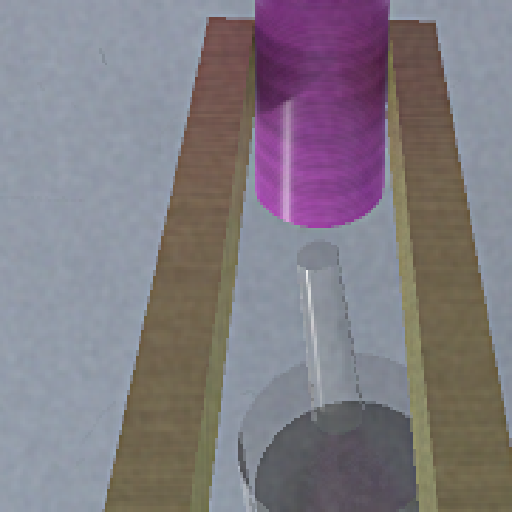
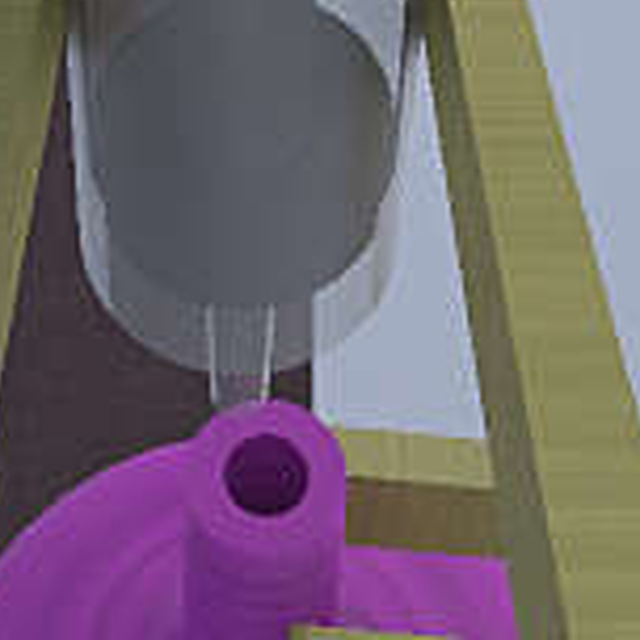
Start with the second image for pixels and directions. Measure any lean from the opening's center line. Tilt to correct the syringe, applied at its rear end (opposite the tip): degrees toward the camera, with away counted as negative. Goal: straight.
-7.0°
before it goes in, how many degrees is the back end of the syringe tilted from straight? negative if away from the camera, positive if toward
+7.0°
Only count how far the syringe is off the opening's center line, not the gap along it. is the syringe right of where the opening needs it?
no
